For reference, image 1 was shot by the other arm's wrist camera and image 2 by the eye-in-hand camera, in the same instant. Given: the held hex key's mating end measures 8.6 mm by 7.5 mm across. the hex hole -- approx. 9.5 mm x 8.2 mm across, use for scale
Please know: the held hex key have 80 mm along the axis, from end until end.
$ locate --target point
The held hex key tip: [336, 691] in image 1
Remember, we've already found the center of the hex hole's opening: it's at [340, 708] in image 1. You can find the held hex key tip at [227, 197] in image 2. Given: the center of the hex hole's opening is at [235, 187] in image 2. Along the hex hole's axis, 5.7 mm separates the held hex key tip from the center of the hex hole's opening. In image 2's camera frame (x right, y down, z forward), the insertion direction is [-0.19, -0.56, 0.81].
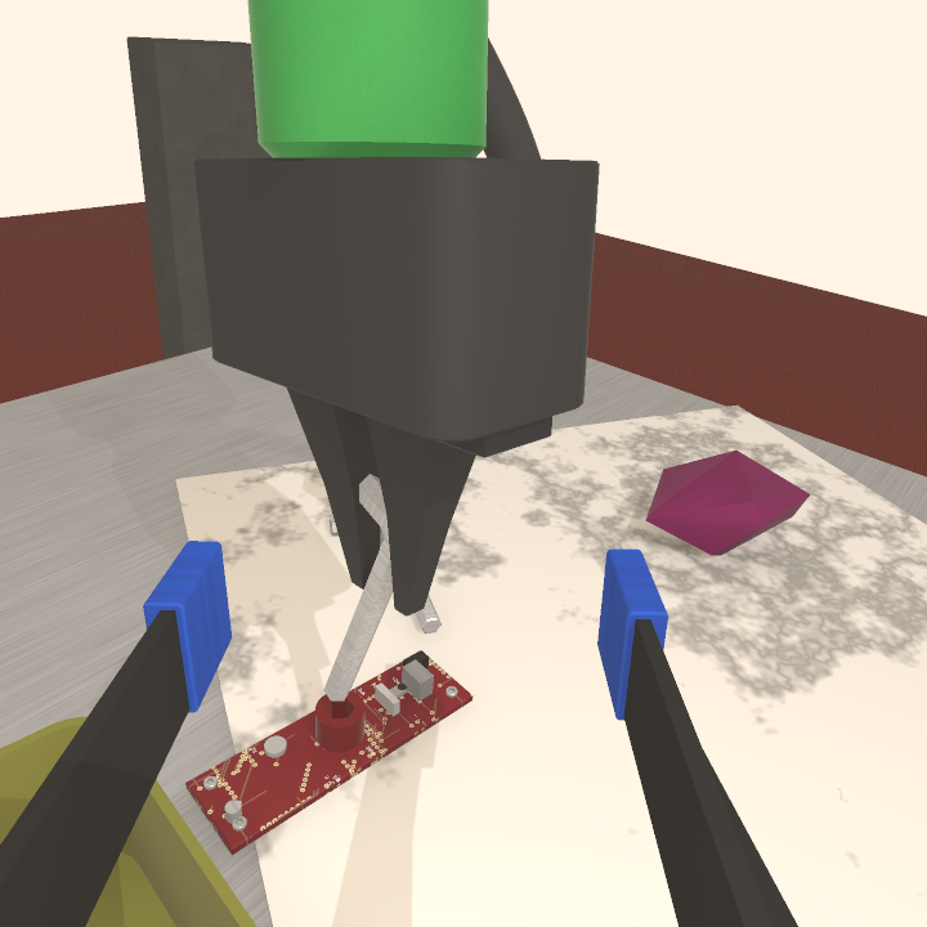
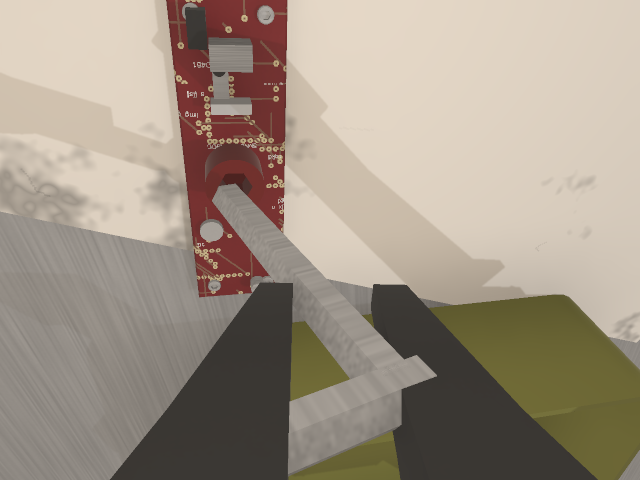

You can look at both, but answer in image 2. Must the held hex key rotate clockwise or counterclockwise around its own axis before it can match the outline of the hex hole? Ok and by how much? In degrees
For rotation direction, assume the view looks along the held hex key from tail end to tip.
0°
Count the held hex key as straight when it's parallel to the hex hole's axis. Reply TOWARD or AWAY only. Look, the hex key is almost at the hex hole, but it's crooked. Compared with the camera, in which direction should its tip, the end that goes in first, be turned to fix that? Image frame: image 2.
TOWARD
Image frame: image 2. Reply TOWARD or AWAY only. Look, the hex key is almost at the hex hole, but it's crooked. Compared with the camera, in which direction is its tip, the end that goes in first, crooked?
AWAY
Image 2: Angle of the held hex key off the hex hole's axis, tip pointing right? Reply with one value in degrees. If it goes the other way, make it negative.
-16
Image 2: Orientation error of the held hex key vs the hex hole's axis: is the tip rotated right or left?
left
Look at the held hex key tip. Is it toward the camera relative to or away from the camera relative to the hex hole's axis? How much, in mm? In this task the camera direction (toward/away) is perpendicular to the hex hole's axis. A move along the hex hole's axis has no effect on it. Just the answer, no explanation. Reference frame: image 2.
toward, 0.1 mm
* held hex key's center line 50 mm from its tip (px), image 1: [378, 591]
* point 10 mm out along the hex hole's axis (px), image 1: [340, 686]
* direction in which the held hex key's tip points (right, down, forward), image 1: [-0.33, 0.74, 0.58]
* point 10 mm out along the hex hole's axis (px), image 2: [237, 205]
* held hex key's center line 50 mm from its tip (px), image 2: [313, 297]
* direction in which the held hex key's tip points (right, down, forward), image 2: [-0.46, -0.44, 0.78]
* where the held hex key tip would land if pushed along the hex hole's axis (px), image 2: [226, 187]
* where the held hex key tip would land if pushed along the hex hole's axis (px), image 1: [336, 704]
